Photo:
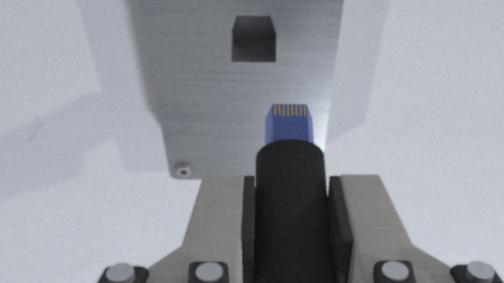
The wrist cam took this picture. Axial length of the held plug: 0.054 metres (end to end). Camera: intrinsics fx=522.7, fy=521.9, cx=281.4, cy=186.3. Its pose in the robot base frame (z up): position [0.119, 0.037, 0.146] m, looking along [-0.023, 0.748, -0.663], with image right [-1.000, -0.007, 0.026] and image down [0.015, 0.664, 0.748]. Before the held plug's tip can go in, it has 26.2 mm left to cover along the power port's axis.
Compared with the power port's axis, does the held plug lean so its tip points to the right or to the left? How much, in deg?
0°
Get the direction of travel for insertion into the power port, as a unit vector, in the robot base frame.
[0.00, 0.00, -1.00]
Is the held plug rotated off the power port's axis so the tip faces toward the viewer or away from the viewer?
Toward
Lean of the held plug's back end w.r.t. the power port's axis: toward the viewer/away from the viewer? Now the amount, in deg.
9° away
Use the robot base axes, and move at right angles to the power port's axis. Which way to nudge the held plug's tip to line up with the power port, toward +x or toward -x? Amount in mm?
9.2 mm +x
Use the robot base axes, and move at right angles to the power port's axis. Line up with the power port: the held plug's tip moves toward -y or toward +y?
-y
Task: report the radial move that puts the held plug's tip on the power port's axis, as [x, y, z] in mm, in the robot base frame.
[9.2, -8.1, 0.0]
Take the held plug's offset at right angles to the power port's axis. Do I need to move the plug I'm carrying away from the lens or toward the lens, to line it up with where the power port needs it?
I need to move it toward the lens.
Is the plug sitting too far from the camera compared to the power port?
Yes
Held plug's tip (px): [288, 121]
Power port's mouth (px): [253, 39]
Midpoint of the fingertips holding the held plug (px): [291, 201]
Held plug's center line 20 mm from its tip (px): [290, 185]
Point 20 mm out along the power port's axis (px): [252, 82]
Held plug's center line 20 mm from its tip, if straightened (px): [291, 177]
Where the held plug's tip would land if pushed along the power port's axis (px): [285, 63]
